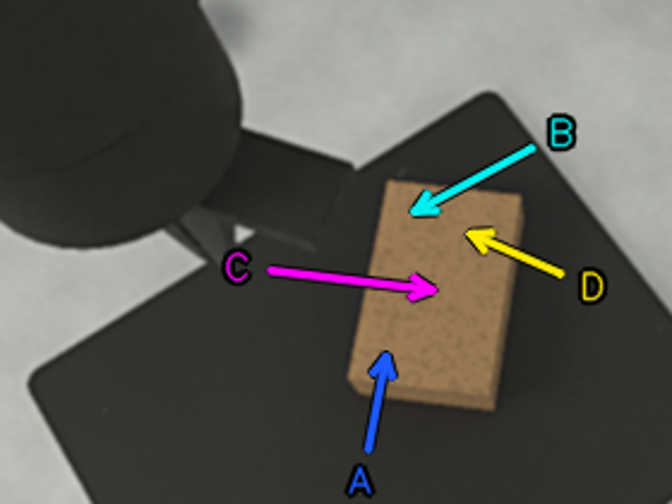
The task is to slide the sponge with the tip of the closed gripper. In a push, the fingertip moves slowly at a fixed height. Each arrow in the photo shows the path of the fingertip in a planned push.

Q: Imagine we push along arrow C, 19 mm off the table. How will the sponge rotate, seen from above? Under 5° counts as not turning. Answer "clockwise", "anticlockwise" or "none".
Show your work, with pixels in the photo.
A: The push goes from (270, 270) to (431, 289).
In the photo, it goes mostly right.
The center of mass is at (440, 294). Projected to the push's height, it's at (439, 290).
The push's line passes through the center of mass.
Pushing right, through the center of mass, slides it with almost no turn.
Answer: none
